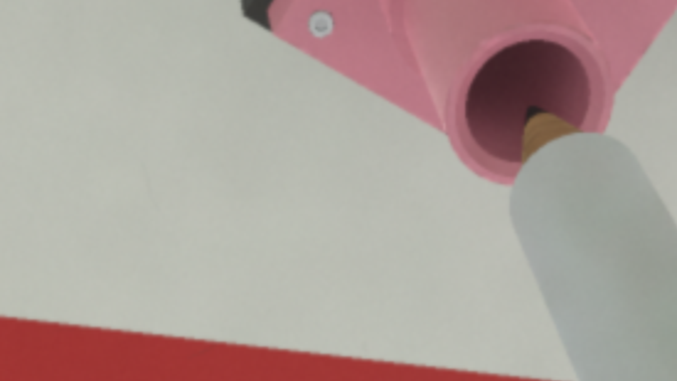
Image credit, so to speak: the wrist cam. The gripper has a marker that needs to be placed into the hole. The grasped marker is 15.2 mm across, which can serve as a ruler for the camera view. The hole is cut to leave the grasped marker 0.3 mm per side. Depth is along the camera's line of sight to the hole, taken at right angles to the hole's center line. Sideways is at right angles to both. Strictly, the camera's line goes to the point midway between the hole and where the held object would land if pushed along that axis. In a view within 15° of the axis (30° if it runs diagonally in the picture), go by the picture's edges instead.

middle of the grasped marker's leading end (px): (532,111)
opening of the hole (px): (529,106)
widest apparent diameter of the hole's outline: 133 px
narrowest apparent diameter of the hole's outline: 115 px
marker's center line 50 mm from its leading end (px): (619,282)
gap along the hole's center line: 2 mm
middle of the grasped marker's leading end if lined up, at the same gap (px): (532,111)
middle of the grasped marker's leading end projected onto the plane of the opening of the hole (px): (530,106)
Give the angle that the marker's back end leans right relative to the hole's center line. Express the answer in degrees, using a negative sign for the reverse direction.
0
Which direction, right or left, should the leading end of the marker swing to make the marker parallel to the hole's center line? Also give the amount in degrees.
0°
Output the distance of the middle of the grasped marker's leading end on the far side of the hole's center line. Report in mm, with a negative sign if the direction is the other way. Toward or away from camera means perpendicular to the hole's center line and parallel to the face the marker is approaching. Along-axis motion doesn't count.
0
